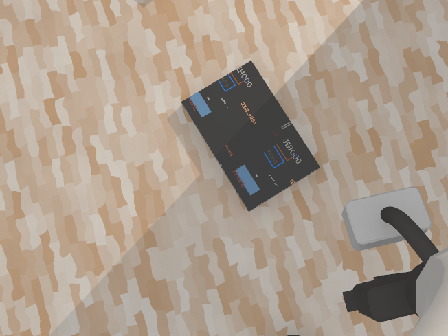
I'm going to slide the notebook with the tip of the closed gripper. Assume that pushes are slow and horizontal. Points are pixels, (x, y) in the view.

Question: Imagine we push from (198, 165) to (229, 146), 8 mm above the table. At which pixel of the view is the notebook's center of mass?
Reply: (249, 135)

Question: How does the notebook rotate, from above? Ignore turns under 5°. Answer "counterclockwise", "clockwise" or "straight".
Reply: straight
